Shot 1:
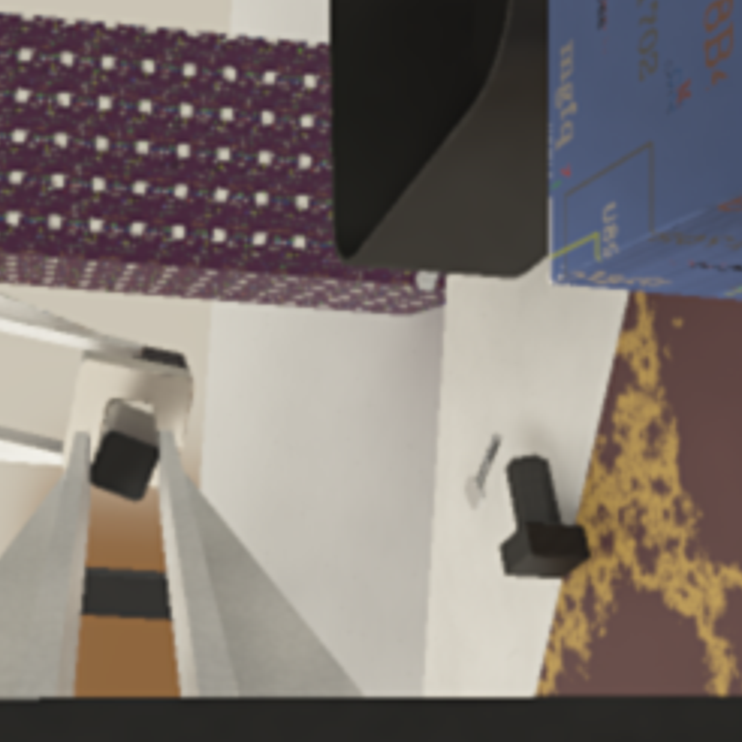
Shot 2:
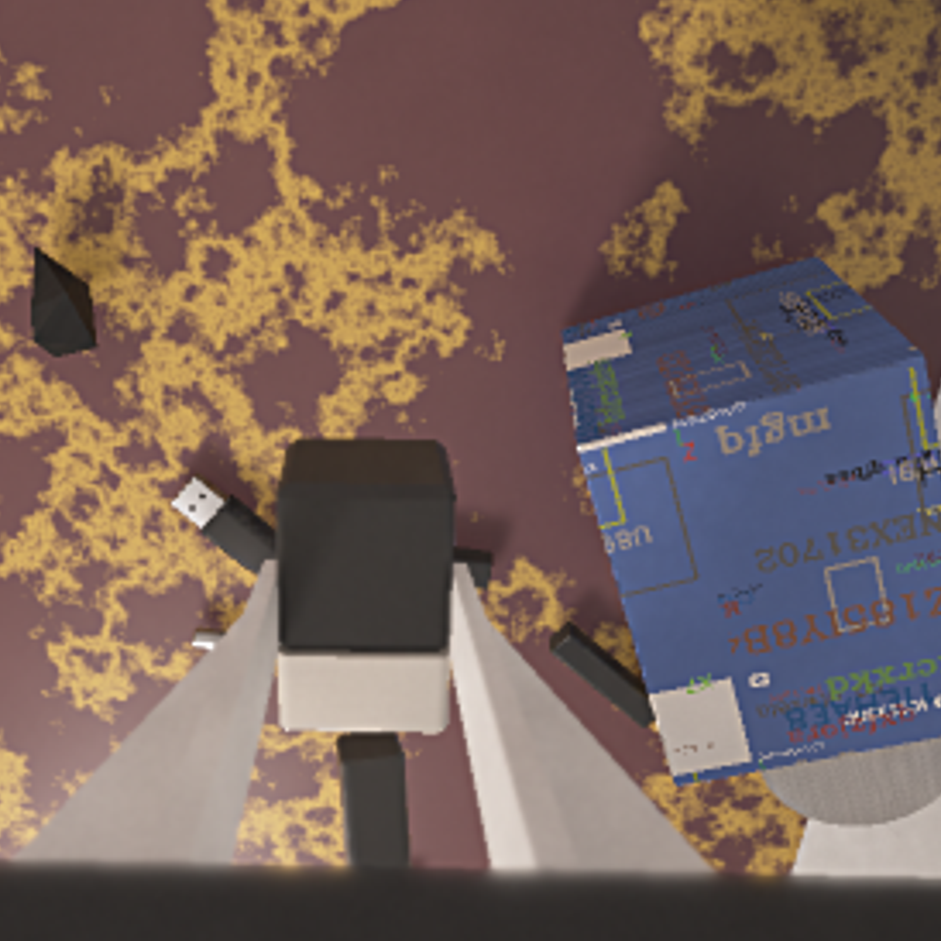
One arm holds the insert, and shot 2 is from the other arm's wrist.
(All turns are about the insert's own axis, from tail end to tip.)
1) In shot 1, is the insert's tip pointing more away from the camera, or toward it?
Away
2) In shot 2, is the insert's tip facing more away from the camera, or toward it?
Toward
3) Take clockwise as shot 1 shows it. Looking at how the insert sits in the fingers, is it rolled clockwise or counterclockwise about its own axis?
Clockwise
